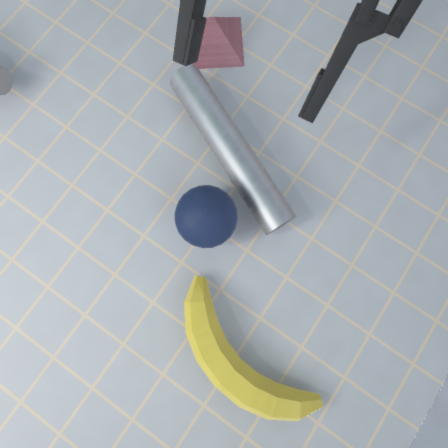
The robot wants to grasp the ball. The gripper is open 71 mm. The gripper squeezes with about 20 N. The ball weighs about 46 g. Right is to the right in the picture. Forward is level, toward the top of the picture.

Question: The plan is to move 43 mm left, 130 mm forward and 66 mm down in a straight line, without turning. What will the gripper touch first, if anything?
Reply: Nothing
